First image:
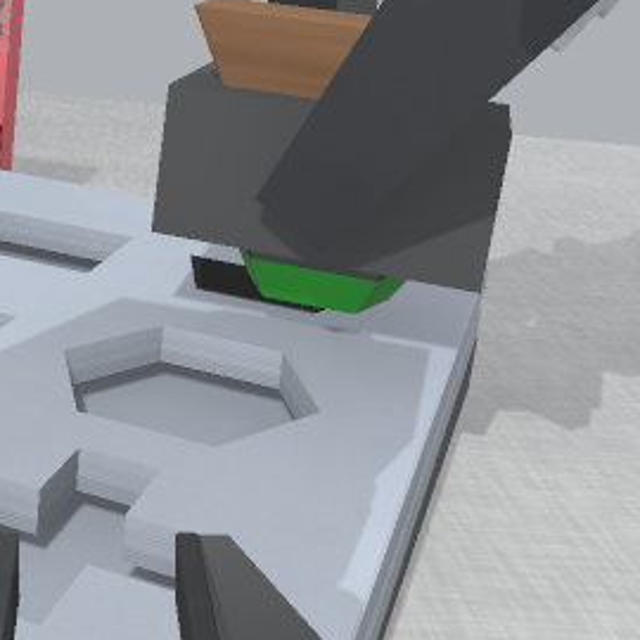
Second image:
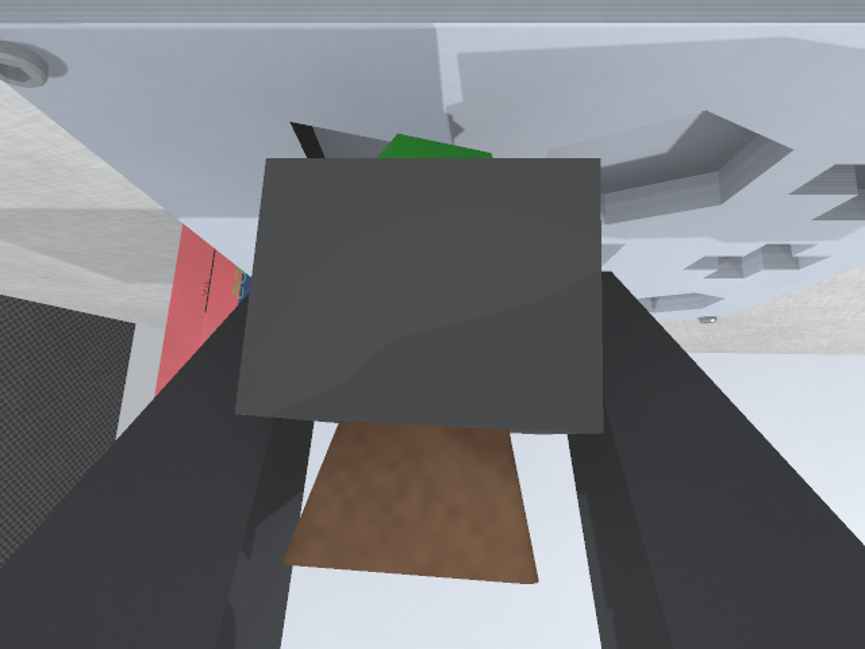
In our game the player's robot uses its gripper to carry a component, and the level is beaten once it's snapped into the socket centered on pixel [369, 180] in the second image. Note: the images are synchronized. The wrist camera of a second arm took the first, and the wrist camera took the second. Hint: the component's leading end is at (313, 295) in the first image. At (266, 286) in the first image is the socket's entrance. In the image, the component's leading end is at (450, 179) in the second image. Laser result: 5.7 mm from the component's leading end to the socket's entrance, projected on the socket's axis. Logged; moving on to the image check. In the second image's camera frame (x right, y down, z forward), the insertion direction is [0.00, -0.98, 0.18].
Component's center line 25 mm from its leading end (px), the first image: (333, 169)
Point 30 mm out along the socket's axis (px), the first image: (282, 147)
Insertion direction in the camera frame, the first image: [-0.06, 0.95, 0.31]
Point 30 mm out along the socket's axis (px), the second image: (366, 340)
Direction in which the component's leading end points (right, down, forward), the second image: [0.05, -0.98, 0.20]
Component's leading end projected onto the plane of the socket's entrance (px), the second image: (450, 146)
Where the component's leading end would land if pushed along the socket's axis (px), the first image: (309, 322)

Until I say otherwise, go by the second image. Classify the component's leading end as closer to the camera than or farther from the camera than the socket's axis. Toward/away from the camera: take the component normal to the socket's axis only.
Closer

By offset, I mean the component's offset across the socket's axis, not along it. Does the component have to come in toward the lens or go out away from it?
out

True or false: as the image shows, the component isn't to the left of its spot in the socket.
True

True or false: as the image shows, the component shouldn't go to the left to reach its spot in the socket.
False

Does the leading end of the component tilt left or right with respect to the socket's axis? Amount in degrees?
3 degrees right

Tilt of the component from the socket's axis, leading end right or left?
Right

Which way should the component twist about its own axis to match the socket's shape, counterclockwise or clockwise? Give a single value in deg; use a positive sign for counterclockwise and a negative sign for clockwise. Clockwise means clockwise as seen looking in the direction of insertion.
-5

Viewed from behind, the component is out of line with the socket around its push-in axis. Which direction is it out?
Counterclockwise

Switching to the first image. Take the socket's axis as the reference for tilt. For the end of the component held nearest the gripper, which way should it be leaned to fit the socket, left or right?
left

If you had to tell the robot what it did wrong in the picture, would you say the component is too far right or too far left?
I'd say it's too far right.
